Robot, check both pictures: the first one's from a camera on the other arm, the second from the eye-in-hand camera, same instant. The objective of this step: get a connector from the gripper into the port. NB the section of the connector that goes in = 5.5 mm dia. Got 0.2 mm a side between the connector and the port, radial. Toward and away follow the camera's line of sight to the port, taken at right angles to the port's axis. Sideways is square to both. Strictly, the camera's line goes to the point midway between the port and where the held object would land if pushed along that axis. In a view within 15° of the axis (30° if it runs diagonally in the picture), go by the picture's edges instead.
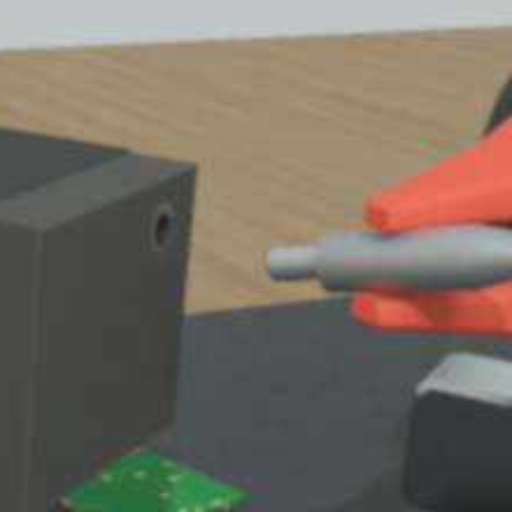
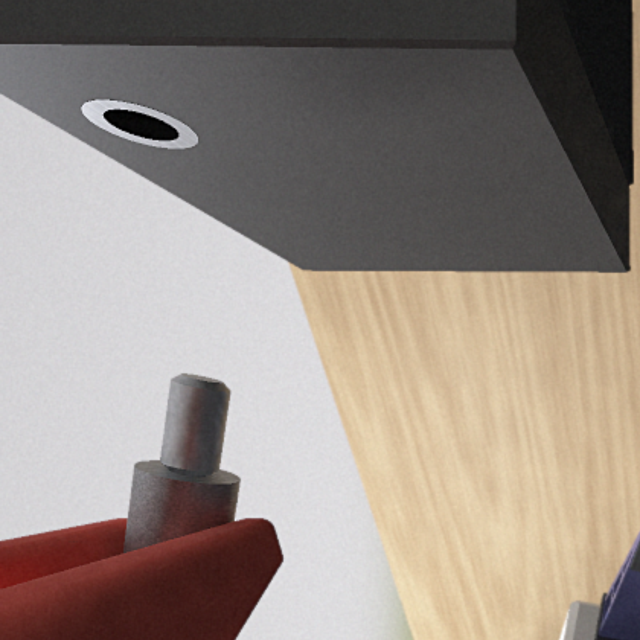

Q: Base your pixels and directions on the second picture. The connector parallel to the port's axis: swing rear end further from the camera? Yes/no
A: No
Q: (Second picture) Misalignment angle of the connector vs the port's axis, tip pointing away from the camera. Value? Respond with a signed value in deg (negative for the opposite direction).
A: -17.0
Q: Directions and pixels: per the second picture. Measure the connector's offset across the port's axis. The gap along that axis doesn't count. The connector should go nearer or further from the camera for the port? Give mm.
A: Nearer, 6.5 mm.
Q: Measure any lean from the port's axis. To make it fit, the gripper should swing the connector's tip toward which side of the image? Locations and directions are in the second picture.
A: Left
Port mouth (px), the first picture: (161, 229)
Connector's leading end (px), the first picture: (272, 265)
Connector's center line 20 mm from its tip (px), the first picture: (384, 260)
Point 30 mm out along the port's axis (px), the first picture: (325, 261)
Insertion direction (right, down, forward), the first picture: [-0.79, -0.22, 0.57]
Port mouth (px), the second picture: (142, 125)
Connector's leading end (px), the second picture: (202, 378)
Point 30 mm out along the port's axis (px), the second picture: (147, 420)
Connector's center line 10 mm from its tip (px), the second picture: (190, 463)
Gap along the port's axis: 24.0 mm
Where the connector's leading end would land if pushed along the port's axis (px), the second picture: (198, 164)
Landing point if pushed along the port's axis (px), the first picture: (140, 238)
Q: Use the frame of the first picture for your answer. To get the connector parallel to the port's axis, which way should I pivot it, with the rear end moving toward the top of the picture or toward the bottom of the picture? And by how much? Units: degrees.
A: 11.9° down
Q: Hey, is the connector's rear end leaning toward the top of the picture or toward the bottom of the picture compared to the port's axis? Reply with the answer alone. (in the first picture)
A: Up
